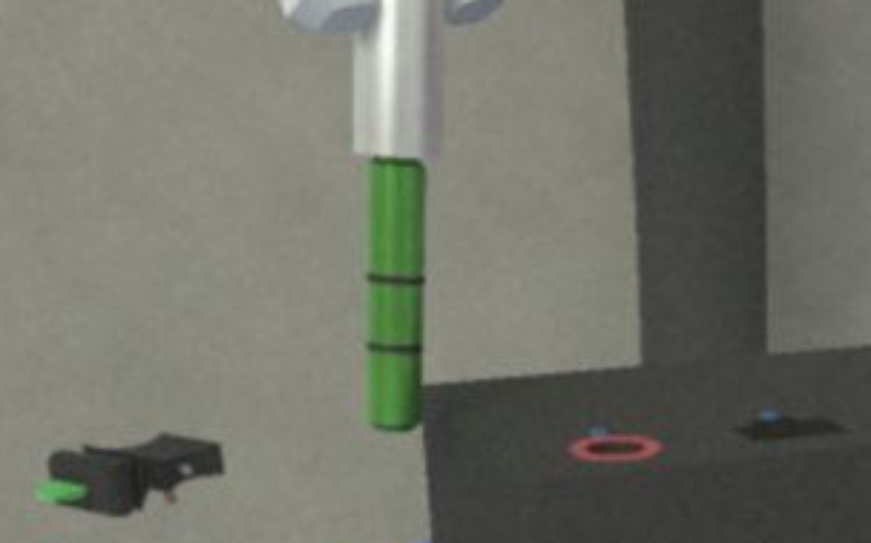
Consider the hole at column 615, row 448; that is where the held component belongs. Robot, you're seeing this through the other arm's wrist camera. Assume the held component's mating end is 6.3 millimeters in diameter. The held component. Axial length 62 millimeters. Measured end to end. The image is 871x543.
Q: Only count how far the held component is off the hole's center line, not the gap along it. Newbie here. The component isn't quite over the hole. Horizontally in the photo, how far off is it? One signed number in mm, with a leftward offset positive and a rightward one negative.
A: +25 mm
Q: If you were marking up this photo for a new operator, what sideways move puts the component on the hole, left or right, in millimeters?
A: Right, 25 mm
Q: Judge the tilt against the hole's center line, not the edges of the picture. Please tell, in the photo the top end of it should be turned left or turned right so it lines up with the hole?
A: left
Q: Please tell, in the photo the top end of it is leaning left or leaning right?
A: right
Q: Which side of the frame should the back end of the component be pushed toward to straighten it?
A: Left
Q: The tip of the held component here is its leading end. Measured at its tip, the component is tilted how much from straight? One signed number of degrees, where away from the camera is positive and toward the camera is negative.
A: -3.7°
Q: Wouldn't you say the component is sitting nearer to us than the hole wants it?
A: No
